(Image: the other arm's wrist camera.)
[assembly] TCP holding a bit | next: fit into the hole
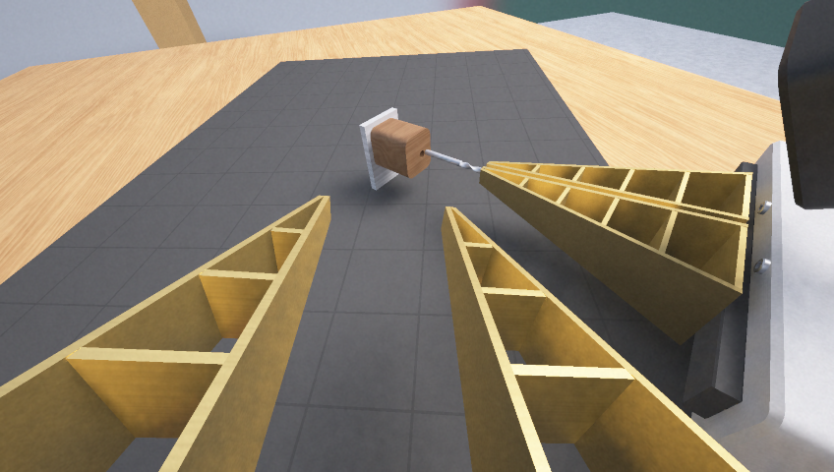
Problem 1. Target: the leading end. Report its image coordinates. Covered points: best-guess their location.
(426, 151)
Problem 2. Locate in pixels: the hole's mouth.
(422, 154)
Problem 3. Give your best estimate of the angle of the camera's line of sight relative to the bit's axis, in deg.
57°
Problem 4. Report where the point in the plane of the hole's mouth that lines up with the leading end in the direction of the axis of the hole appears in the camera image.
(422, 150)
